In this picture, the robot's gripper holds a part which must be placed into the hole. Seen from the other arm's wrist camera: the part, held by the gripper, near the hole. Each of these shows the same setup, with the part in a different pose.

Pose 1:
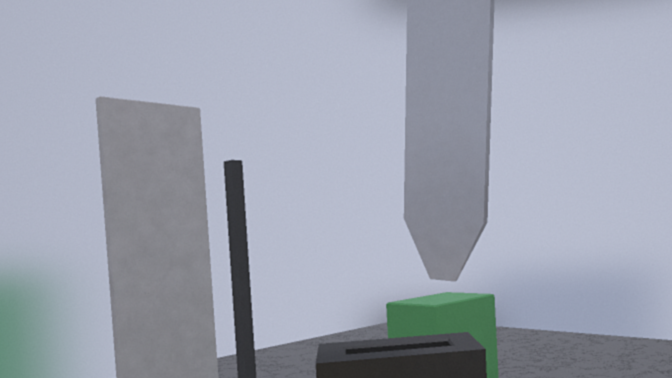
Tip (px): (443, 280)
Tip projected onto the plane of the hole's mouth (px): (446, 350)

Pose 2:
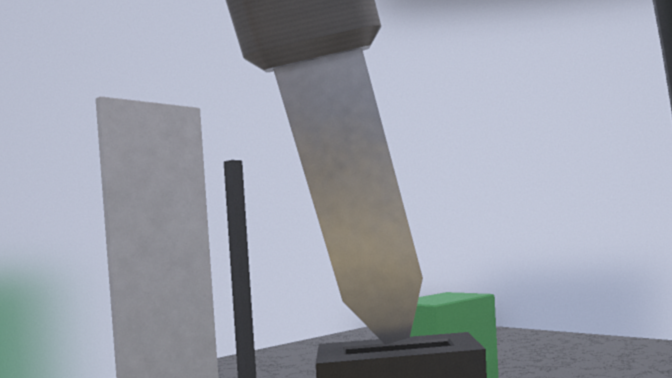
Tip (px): (397, 340)
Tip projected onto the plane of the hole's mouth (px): (397, 344)

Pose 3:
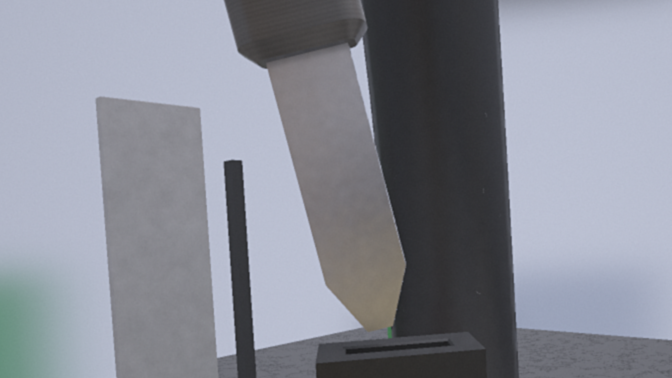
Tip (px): (380, 328)
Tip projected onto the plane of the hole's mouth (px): (381, 345)

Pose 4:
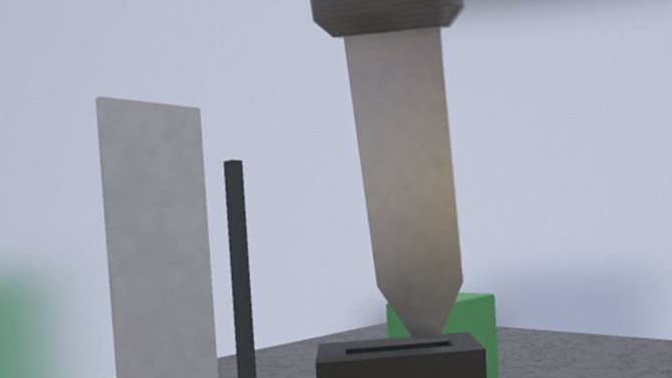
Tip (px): (426, 337)
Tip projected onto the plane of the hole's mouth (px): (427, 349)

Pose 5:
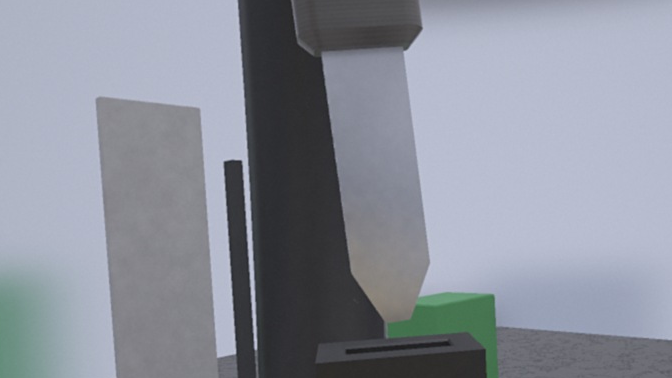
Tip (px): (398, 321)
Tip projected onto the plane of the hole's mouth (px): (399, 339)

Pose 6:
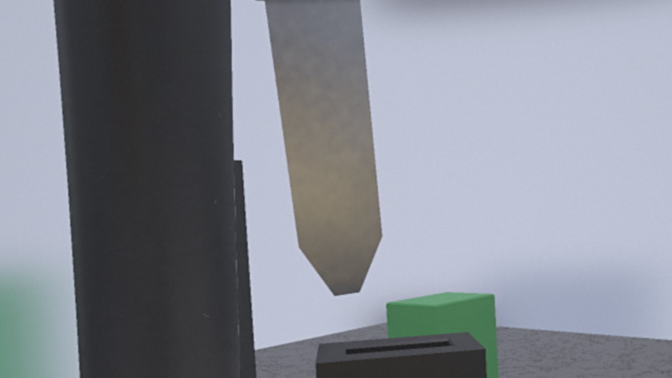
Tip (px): (346, 293)
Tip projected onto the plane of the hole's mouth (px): (349, 345)

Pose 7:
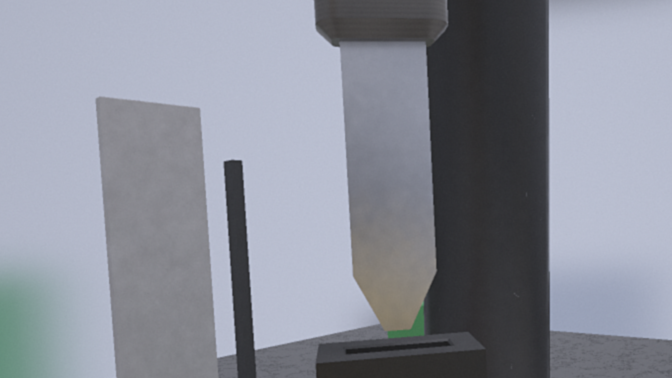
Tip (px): (397, 329)
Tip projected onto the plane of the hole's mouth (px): (398, 346)

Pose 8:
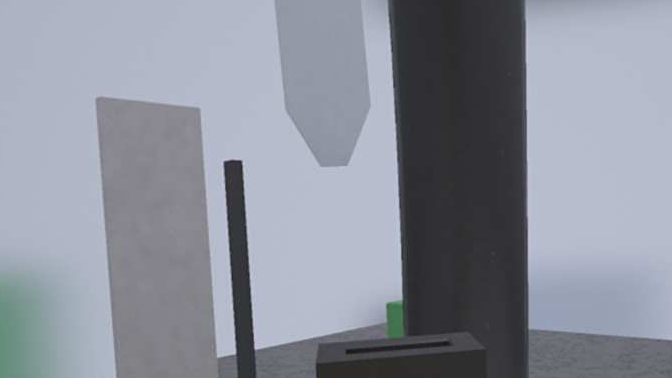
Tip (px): (334, 166)
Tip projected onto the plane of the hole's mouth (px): (344, 347)
